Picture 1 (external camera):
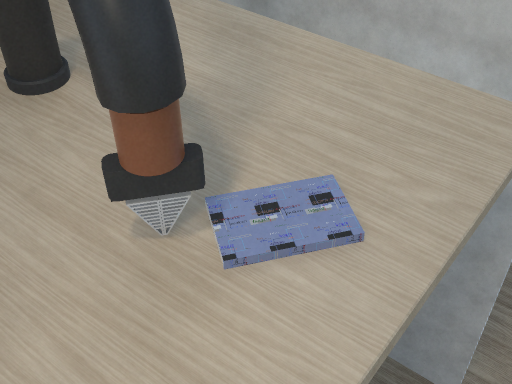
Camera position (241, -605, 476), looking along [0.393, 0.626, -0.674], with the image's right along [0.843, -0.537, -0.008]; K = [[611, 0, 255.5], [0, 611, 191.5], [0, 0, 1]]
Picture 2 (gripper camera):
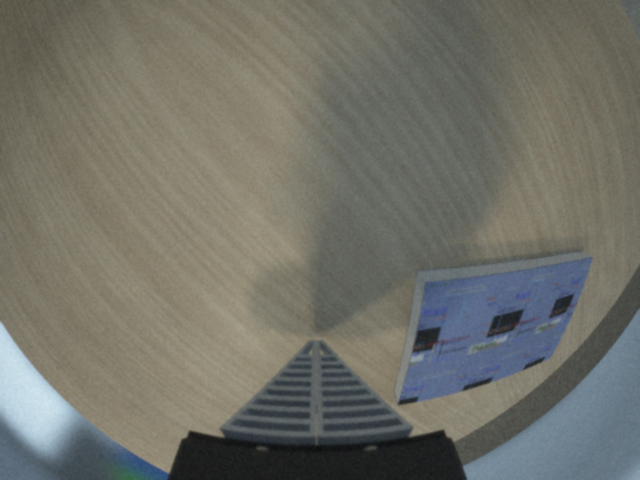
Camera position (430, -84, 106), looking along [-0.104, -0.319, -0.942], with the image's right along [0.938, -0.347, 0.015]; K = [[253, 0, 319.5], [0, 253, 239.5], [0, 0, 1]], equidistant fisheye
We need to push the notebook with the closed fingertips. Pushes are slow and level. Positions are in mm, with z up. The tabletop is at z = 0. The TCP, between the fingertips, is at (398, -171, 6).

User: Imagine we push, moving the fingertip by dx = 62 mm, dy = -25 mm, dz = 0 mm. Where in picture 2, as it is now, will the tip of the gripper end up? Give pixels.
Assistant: (434, 338)

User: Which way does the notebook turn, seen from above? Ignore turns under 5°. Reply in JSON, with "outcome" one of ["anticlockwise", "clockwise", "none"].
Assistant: {"outcome": "none"}

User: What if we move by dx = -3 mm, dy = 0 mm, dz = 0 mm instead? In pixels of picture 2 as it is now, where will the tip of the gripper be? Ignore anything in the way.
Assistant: (311, 344)
